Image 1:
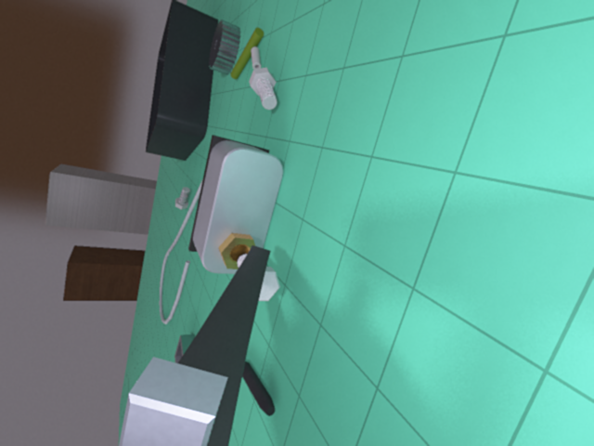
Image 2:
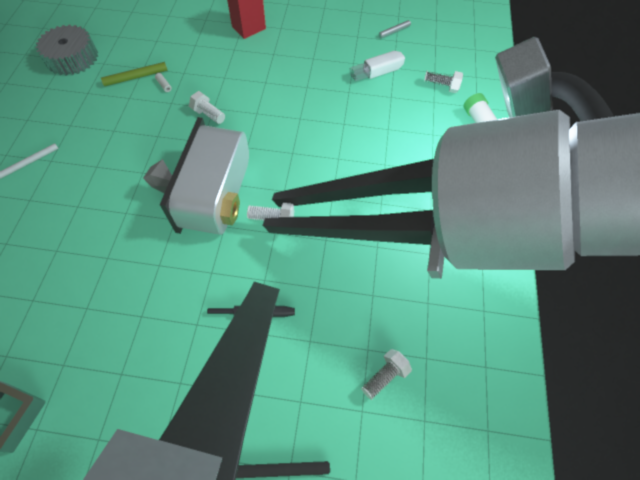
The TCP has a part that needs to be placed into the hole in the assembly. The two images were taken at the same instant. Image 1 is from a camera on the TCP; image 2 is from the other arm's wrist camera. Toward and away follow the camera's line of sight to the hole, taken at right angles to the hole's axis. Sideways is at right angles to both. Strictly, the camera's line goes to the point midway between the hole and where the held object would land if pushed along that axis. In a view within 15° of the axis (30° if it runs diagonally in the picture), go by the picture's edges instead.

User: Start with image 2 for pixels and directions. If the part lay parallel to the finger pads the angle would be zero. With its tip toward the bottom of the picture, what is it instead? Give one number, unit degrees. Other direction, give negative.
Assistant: 7
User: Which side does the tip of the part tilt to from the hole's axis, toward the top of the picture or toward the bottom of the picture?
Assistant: Down
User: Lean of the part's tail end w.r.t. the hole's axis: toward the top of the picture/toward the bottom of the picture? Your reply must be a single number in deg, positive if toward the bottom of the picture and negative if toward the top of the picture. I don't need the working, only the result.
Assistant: -4
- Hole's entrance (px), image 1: [240, 254]
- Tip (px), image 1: [245, 261]
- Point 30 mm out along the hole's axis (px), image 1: [257, 279]
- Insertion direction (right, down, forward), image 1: [-0.44, -0.35, 0.83]
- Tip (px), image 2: [248, 212]
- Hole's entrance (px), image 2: [235, 209]
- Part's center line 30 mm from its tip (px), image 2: [290, 216]
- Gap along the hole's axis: 10.1 mm
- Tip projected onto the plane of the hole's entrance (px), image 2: [235, 209]
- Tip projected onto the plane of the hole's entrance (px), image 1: [240, 254]
